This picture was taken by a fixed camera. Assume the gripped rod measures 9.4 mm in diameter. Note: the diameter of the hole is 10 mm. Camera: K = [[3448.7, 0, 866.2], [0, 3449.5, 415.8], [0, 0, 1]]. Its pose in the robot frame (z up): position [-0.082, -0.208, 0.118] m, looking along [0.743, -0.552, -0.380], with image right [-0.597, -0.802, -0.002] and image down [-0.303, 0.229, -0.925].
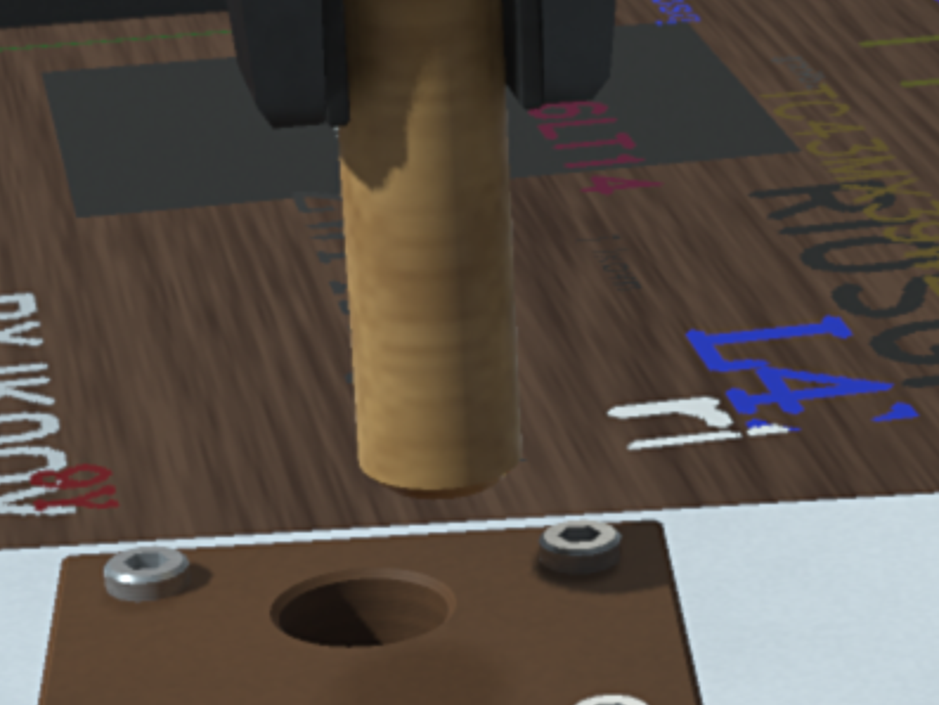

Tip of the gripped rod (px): [441, 475]
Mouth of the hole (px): [363, 606]
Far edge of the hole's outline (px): [362, 571]
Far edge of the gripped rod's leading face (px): [439, 452]
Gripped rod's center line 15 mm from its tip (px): [428, 232]
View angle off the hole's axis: 65 degrees
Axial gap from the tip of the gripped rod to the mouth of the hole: 7.8 mm
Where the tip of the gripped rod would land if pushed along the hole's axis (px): [448, 596]
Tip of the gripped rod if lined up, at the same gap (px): [355, 484]
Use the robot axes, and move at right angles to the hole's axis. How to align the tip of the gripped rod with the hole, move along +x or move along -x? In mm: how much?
1.8 mm +x
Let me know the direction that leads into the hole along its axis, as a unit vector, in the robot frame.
[0.00, 0.00, -1.00]
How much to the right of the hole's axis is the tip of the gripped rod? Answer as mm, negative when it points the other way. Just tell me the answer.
5.0
